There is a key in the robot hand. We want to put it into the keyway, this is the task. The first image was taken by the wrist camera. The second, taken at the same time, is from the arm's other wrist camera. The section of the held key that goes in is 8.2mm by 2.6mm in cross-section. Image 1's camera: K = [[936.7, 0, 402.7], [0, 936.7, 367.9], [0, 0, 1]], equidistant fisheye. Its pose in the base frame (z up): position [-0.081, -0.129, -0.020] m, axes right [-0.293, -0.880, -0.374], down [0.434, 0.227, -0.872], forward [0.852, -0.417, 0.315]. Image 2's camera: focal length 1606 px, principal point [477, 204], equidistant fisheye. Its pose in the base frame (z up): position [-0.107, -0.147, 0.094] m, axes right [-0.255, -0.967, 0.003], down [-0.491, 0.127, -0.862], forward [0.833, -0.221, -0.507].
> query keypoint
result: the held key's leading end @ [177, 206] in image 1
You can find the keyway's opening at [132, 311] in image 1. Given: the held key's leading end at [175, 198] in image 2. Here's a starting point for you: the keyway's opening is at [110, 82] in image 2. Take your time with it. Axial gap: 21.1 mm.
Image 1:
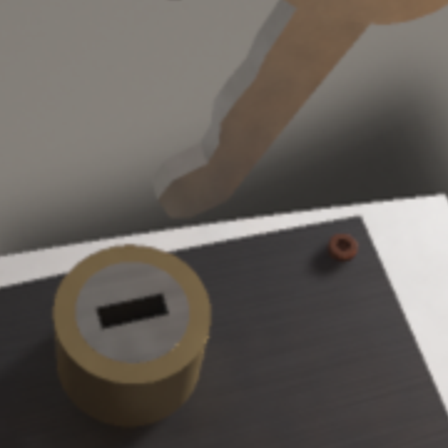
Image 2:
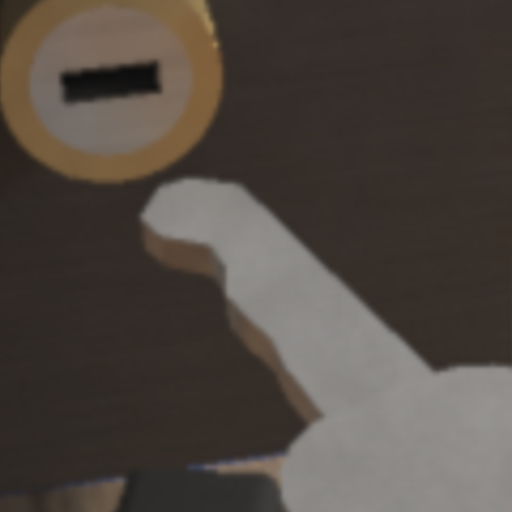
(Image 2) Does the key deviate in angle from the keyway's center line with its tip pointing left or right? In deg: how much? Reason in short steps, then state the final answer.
Tip at [175, 198]
30 mm back along its center line: [381, 413]
If it were straight, that would be at [225, 442]
The difference has a component of 161.3 px right
At about 16.33 px/mm, that's 161.3 / 16.33 = 9.9 mm
Its rear end leans asin(9.9 / 30) = 19° that way, so its tip points left
Answer: 19 degrees left

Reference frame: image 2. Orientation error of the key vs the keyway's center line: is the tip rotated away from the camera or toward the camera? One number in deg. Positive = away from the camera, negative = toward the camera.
-3

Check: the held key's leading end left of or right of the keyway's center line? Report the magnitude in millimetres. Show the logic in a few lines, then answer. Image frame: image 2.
Tip at [175, 198], keyway at [110, 82]
Gap along the axis ≈ 21.1 mm
Pushed straight in, it lands at [153, 79]
Its miss has a component of 42.6 px right
Scale that way ≈ 11.45 px/mm
Offset = 42.6 / 11.45 = 3.7 mm
Answer: 3.7 mm right
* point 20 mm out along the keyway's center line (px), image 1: [141, 217]
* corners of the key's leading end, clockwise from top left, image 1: [163, 196], [183, 197], [190, 217], [170, 217]
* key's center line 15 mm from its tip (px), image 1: [244, 115]
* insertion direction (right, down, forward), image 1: [-0.29, 0.43, 0.85]
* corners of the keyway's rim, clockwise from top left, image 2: [59, 71], [158, 59], [161, 92], [63, 105]
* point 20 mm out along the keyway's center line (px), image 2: [125, 194]
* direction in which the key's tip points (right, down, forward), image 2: [-0.56, -0.45, 0.70]
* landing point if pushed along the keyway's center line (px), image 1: [161, 306]

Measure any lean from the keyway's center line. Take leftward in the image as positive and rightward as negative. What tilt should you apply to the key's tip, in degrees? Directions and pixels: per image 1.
-19°

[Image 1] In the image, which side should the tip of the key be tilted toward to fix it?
Right
